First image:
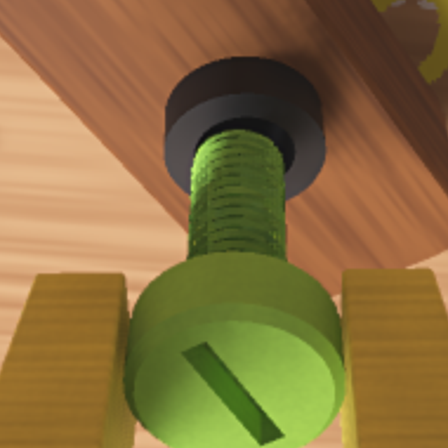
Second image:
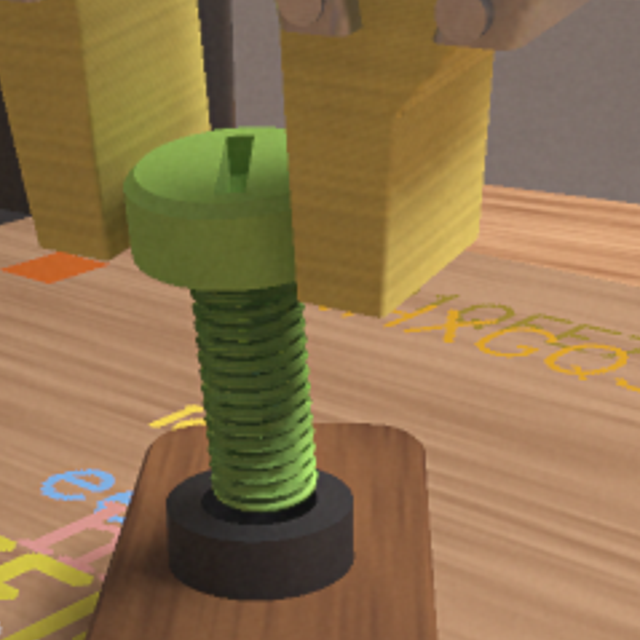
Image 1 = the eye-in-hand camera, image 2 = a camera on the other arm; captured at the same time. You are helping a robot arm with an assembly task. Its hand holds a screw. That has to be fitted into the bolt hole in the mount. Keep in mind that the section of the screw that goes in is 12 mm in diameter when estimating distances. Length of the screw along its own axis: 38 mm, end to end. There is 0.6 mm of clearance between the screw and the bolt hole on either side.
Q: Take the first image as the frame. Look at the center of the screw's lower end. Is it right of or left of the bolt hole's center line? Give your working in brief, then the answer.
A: Tip at (238, 164), bolt hole at (245, 154)
Gap along the axis ≈ 2.0 mm
Pushed straight in, it lands at (238, 153)
Its miss has a component of 6.7 px left
Scale that way ≈ 7.69 px/mm
Offset = 6.7 / 7.69 = 0.9 mm
Answer: left
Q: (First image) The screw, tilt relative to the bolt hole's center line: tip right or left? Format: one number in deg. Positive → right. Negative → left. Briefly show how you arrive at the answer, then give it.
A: Tip at (238, 164)
30 mm back along its center line: (235, 336)
If it were straight, that would be at (245, 362)
The difference has a component of 9.0 px left
At about 9.26 px/mm, that's 9.0 / 9.26 = 1.0 mm
Its back end leans asin(1.0 / 30) = 2° that way, so its tip points right
Answer: 2
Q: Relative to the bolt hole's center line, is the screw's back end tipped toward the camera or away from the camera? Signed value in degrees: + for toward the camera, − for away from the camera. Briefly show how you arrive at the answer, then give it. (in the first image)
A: If it were straight, the screw would be seen about 45° from end-on
It's seen about 37° from end-on
Its back end leans 45 - 37 = 8° toward the camera, so its tip points away from the camera
Answer: 8
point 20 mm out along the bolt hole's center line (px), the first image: (249, 275)
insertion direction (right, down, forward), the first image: [-0.02, -0.61, 0.79]
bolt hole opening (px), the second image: (259, 499)
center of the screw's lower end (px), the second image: (264, 485)
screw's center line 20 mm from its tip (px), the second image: (250, 325)
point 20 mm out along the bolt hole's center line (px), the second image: (253, 331)
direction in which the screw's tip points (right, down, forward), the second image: [0.08, 0.86, 0.50]
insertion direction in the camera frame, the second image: [0.03, 0.92, 0.38]
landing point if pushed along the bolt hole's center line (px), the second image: (265, 501)
